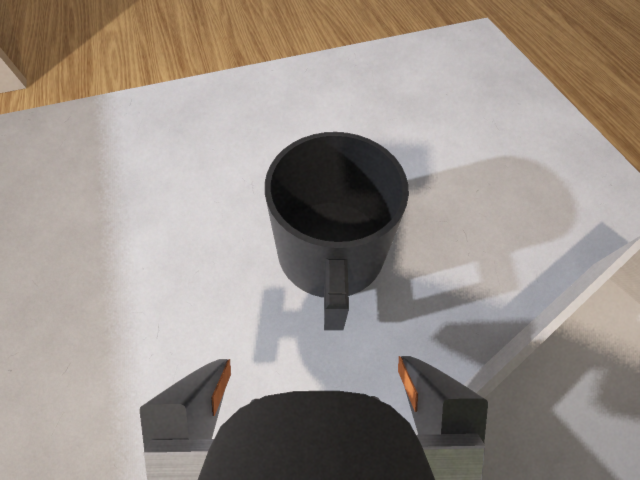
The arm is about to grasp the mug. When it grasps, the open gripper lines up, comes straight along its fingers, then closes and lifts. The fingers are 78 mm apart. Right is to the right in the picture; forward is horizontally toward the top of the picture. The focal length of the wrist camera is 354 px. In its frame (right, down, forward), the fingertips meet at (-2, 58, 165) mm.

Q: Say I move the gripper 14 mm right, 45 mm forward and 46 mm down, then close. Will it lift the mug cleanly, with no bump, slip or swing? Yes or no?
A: Yes
